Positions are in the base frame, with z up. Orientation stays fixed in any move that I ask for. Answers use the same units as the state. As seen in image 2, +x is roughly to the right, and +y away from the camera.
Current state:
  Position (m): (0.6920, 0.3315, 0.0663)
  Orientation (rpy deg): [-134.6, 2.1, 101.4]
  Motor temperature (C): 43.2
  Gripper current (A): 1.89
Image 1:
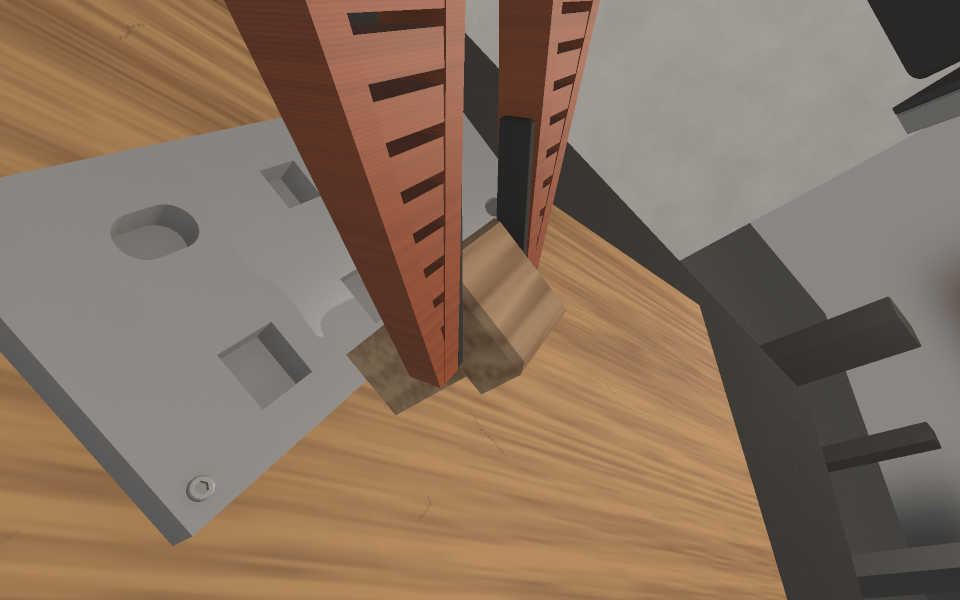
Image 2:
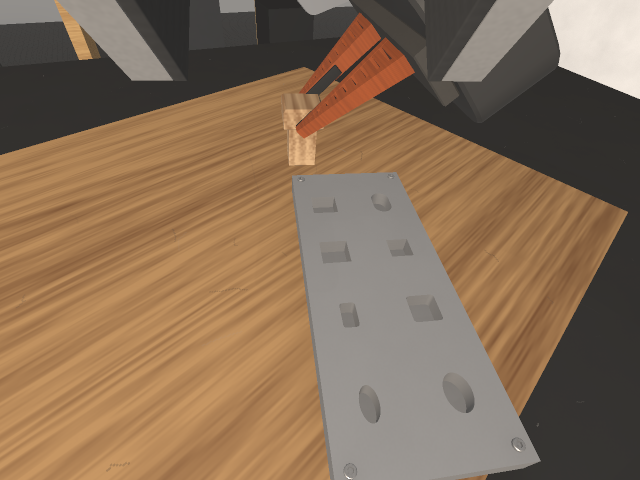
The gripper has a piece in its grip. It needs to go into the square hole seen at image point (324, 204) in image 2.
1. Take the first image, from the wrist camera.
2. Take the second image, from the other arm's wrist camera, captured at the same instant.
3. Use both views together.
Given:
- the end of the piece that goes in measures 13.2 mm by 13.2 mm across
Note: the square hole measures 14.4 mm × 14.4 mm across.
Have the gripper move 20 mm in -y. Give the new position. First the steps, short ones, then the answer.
Now at (0.6920, 0.3315, 0.0663)
Move by (0.0000, -0.0200, 0.0000)
x: 0.6920 + 0.0000 = 0.6920
y: 0.3315 - 0.0200 = 0.3115
z: 0.0663 + 0.0000 = 0.0663
Answer: (0.6920, 0.3115, 0.0663)
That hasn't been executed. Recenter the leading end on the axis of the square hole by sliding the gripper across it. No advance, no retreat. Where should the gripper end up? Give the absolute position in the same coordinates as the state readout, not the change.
(0.7068, 0.3341, 0.0663)
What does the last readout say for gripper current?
1.89 A
